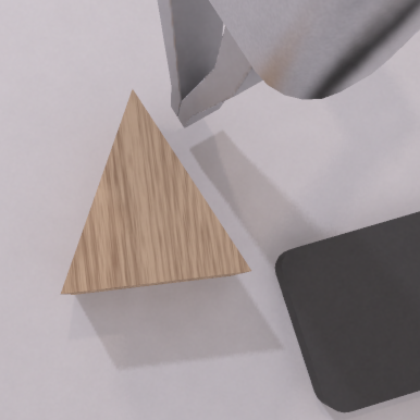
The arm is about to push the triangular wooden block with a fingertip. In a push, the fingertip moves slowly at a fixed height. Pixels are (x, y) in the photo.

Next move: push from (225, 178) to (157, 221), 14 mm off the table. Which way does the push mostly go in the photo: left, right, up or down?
left

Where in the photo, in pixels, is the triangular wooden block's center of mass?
(147, 223)

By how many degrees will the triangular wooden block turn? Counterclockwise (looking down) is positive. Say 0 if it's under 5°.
0
